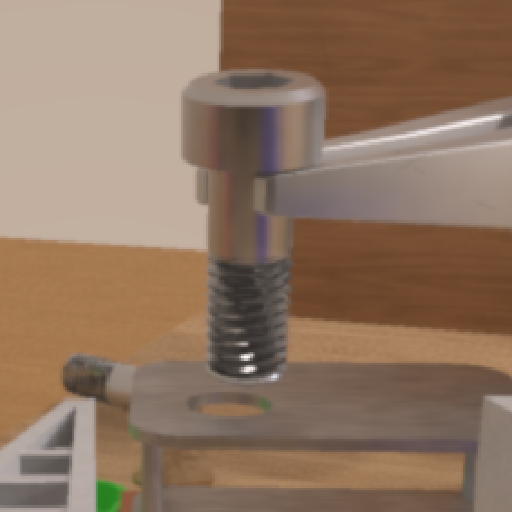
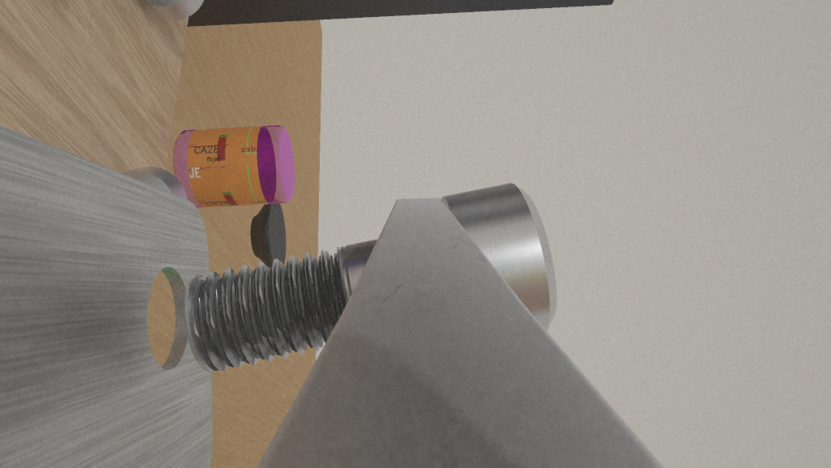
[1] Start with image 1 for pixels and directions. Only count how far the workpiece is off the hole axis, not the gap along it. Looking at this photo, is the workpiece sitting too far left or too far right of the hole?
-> It's sitting too far right.

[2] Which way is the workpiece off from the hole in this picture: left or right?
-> right

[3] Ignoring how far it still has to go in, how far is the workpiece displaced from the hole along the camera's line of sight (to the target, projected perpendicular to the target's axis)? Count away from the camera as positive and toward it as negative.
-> +1.8 mm

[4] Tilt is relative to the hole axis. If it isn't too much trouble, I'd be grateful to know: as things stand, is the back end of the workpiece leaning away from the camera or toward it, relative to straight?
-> Toward

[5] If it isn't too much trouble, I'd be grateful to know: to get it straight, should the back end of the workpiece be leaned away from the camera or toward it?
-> Away
